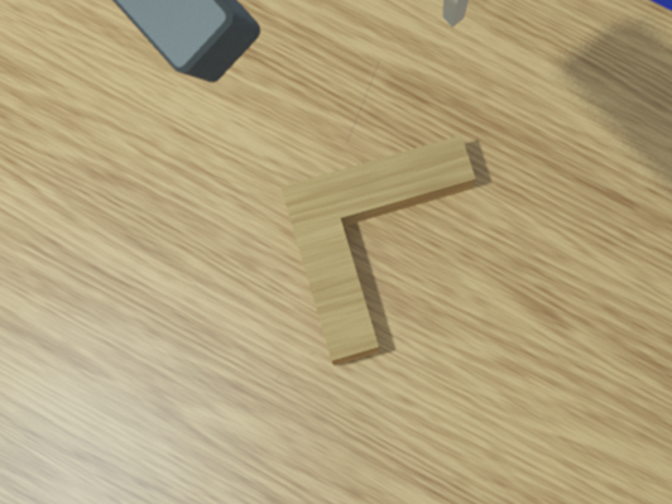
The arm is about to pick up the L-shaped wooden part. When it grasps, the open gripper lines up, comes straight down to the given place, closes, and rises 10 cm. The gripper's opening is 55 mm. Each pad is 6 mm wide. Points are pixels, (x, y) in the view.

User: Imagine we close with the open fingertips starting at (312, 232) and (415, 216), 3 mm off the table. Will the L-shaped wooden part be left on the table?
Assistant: Yes.
